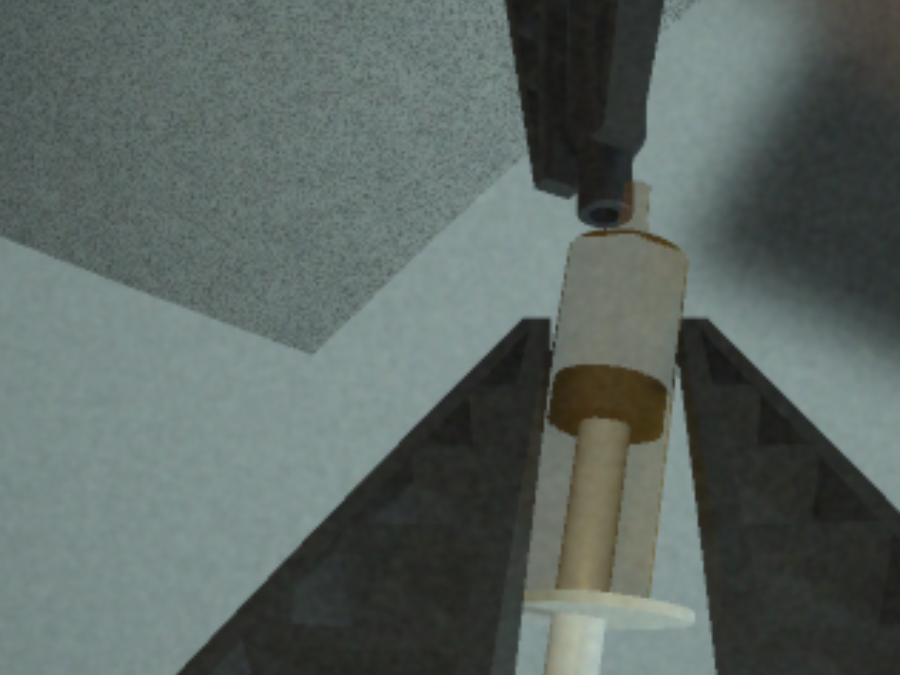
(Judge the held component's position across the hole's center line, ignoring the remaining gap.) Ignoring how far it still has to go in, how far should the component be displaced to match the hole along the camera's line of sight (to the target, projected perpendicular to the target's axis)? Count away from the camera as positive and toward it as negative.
+11 mm
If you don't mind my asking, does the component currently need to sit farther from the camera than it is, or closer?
farther
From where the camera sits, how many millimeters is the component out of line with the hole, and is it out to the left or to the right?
5 mm, to the right
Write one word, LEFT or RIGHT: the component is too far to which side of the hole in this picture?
RIGHT
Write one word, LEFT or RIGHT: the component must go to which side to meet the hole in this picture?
LEFT
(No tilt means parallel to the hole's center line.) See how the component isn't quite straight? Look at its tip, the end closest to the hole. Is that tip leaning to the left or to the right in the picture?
Right
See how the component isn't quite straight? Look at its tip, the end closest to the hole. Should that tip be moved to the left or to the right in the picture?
Left
